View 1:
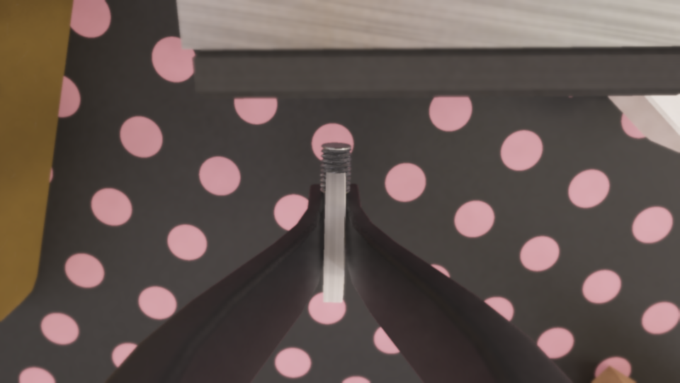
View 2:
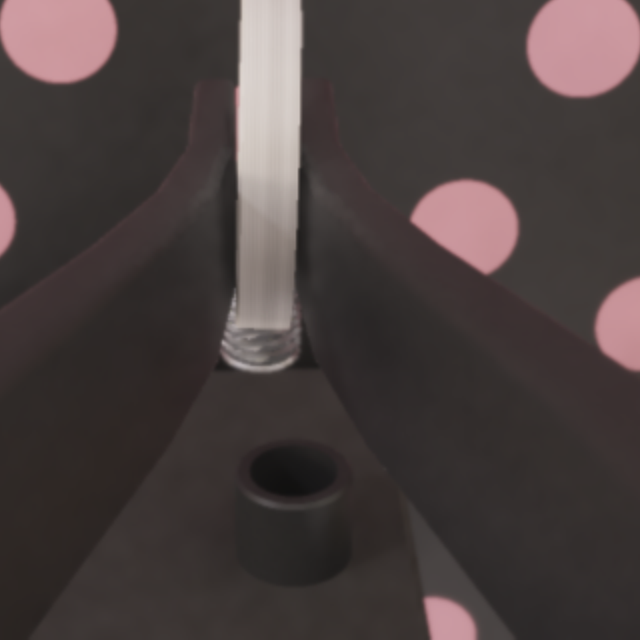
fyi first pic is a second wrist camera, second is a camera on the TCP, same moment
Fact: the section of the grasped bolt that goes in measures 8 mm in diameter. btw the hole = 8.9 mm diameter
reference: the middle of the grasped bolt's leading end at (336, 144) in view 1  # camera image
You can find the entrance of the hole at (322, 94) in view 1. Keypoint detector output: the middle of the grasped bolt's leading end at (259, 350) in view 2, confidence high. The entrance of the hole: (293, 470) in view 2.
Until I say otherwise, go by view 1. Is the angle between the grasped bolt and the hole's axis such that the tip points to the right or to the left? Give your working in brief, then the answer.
Tip at (336, 144)
30 mm back along its center line: (333, 255)
If it were straight, that would be at (337, 252)
The difference has a component of 4.0 px to the left
At about 3.7 px/mm, that's 4.0 / 3.7 = 1.1 mm
Its rear end leans asin(1.1 / 30) = 2° that way, so its tip points to the right
=> right
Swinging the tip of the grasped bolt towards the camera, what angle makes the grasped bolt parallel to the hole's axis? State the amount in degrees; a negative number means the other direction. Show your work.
Tip at (336, 144)
30 mm back along its center line: (333, 255)
If it were straight, that would be at (337, 252)
The difference has a component of 3.2 px nearer to the camera
At about 1.69 px/mm, that's 3.2 / 1.69 = 1.9 mm
Its rear end leans asin(1.9 / 30) = 4° that way, so its tip points further from the camera
=> 4
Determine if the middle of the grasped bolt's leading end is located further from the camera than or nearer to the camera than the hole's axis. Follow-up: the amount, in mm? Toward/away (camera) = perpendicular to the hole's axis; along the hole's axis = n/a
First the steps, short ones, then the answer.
View 1: tip at (336, 144), hole at (322, 94)
View 2: tip at (259, 350), hole at (293, 470)
Let g be the gap along the axis, d the offset away from view 1's camera, and s the offset to the right in view 1
s ≈ 3.3 mm
In view 1 it looks 12.6 mm out along the axis: 0.99 g - 0.16 d = 12.6
In view 2 it looks 11.4 mm out along the axis: 0.83 g + 0.57 d - 0.01 s = 11.4
Solving: g = 12.9 mm, d = 1.2 mm
=> further, 1.2 mm
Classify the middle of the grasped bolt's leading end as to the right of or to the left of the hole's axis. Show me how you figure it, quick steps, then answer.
Tip at (336, 144), hole at (322, 94)
Gap along the axis ≈ 12.9 mm
Pushed straight in, it lands at (335, 93)
Its miss has a component of 13.6 px to the right
Scale that way ≈ 4.13 px/mm
Offset = 13.6 / 4.13 = 3.3 mm
=> right
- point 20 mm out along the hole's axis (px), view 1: (323, 173)
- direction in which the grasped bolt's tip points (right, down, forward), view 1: [0.03, -0.96, -0.28]
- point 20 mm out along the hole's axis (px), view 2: (293, 292)
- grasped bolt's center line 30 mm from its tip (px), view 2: (267, 69)
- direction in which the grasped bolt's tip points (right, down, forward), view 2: [-0.03, 0.92, 0.40]
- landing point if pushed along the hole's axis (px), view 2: (261, 462)
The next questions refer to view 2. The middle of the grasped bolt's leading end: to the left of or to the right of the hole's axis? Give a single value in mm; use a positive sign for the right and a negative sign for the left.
-3.3
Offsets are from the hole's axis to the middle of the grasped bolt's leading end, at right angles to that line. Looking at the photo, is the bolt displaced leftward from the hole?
Yes
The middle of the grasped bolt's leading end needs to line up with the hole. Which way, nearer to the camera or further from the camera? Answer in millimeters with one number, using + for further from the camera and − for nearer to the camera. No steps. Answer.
-1.4
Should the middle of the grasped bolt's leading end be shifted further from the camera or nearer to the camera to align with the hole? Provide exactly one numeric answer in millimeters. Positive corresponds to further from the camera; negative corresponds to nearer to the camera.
-1.4
